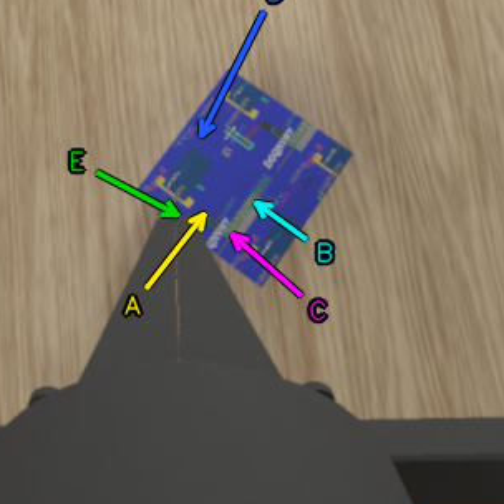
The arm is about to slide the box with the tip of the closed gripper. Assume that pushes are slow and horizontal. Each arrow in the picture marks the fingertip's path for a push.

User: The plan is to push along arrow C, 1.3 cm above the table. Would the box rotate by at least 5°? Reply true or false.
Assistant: true
